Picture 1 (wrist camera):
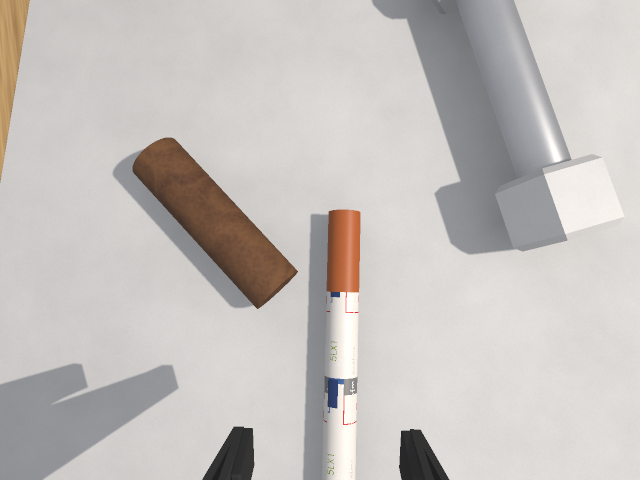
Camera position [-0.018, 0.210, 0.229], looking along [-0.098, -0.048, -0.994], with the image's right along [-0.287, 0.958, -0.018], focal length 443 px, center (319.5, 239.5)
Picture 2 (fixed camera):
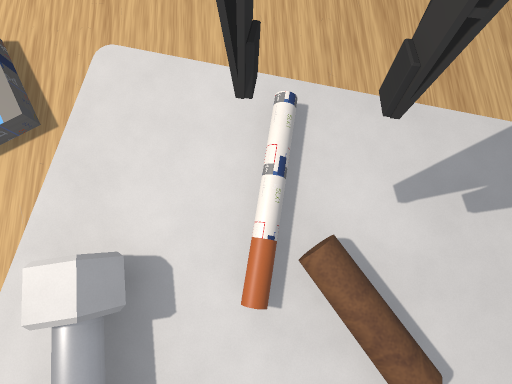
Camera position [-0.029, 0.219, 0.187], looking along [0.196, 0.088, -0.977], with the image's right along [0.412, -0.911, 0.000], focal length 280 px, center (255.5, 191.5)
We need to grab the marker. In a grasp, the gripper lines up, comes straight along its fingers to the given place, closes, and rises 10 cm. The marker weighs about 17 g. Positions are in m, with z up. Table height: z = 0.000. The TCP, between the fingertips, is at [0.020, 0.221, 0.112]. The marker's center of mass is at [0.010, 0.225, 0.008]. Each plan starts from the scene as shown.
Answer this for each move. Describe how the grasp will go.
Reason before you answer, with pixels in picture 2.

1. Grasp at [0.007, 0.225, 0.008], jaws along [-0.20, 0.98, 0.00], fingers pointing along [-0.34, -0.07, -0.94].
Open fingertips: [242, 192] and [298, 204]
Their height above the table: 0.008 m
Way in: clear.
The fingers overlap it by 0.011 m from their tips.
Width at the pads: 0.015 m
Once gripped, the pads press on it about 5° from head-on.
Weight: about 17 g
Center of mass: [271, 193]
The pads can hold that.
Answer: It's held firmly, and lifts cleanly.

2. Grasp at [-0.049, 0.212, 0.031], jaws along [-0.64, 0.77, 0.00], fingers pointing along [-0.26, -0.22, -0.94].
Open fingertips: [217, 306] and [285, 286]
Their height above the table: 0.031 m
Way in: clear.
Between the pads: nothing. They close 0.014 m short of it.
Answer: The fingers miss it, and close on air.

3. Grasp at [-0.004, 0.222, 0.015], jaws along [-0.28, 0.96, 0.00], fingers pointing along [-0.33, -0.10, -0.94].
Open fingertips: [238, 209] and [298, 218]
Their height above the table: 0.015 m
Way in: clear.
The fingers overlap it by 0.003 m from their tips.
They meet a corner or a slope.
That's too steep for friction to hold.
Answer: It slips out of the fingers as they lift.

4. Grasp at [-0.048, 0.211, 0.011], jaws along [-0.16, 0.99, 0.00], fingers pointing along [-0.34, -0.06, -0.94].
Open fingertips: [224, 281] and [284, 298]
Their height above the table: 0.011 m
Way in: clear.
The fingers overlap it by 0.008 m from their tips.
Width at the pads: 0.015 m
Once gripped, the pads press on it about 15° from head-on.
Weight: about 17 g
Center of mass: [271, 193]
The pads can hold that.
Answer: It's held firmly, and lifts cleanly.

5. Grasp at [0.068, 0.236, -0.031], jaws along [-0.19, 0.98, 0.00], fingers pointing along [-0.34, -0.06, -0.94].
Open fingertips: [263, 131] and [307, 141]
Their height above the table: -0.031 m
Way in: a finger hits the table at [264, 91].
Answer: A finger hits the table on the way in.

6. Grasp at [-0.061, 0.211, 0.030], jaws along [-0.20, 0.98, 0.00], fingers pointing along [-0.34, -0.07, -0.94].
Open fingertips: [210, 309] and [279, 326]
Their height above the table: 0.030 m
Way in: clear.
Between the pads: nothing. They close 0.035 m to the side of it.
Answer: The fingers miss it, and close on air.
